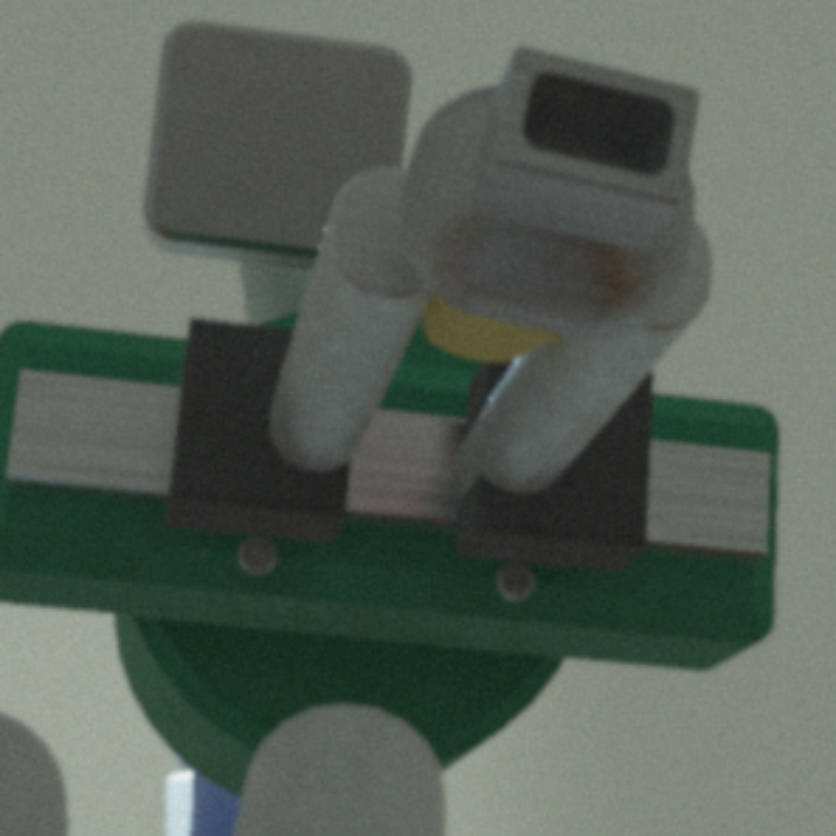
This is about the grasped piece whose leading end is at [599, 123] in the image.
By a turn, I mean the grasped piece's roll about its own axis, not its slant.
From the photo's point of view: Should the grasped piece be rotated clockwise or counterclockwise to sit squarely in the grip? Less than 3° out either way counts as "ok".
counterclockwise
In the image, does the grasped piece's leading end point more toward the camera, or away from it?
toward
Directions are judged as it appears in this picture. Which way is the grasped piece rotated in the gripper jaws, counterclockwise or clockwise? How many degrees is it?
clockwise, 6.5°
